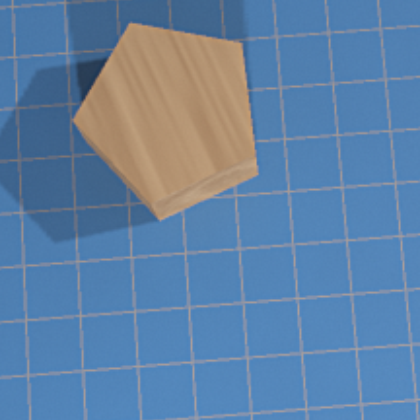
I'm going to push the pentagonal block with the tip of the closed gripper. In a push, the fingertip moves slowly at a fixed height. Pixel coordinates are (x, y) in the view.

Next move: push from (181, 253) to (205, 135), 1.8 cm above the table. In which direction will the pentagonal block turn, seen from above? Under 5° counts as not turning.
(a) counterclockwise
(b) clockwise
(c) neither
a
